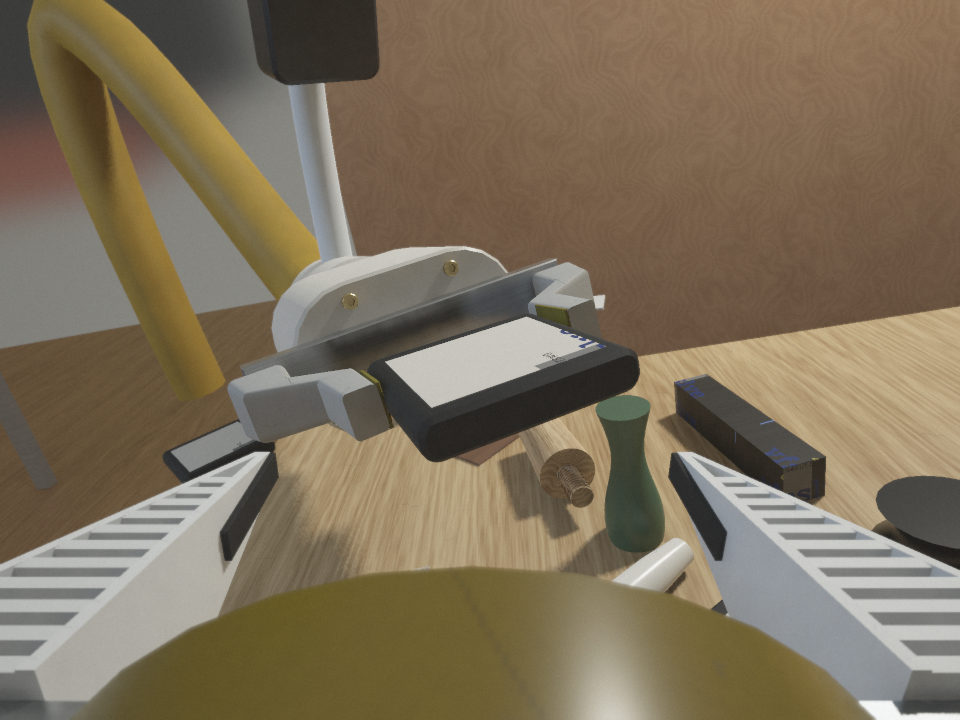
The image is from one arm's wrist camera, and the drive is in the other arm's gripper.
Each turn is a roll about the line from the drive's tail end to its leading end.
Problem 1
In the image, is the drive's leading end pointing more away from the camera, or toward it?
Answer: toward

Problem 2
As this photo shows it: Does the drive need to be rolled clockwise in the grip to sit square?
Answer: no
